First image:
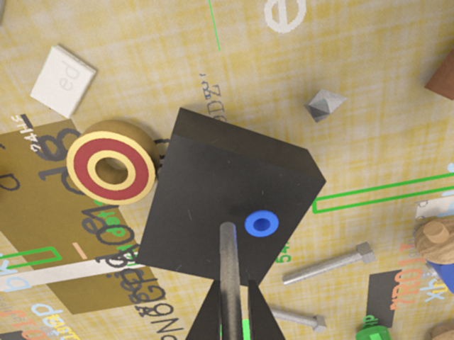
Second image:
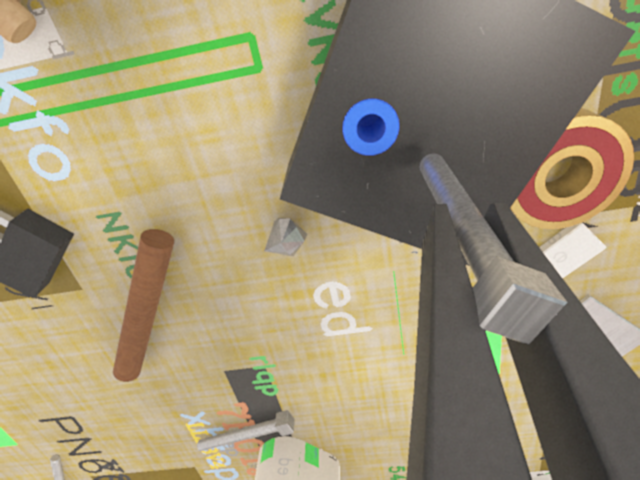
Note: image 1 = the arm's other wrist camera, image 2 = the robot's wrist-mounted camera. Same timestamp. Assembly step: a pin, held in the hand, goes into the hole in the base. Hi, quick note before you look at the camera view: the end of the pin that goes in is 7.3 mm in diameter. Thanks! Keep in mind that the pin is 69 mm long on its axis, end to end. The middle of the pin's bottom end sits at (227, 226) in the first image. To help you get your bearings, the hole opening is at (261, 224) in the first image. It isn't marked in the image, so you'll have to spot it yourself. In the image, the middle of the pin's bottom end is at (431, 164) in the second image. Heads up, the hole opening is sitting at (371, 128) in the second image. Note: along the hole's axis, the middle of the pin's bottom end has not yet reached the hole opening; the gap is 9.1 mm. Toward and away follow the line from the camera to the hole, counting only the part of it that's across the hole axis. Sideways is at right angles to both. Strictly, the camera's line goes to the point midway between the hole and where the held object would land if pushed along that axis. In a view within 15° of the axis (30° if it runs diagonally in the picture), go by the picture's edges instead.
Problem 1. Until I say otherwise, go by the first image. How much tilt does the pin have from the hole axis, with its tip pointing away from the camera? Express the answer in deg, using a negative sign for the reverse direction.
0
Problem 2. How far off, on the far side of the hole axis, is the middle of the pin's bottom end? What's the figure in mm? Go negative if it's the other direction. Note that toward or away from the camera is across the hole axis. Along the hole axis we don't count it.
-10
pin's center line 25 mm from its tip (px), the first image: (229, 268)
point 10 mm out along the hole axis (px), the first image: (264, 238)
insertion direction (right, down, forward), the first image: [-0.03, -0.53, 0.85]
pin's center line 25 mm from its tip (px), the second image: (452, 199)
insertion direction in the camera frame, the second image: [0.02, -0.53, 0.85]
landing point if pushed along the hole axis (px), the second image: (425, 154)
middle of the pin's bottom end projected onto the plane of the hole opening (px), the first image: (227, 214)
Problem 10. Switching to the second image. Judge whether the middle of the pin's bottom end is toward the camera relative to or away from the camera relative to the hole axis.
away
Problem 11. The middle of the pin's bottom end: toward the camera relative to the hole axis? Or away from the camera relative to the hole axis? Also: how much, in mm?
16 mm away
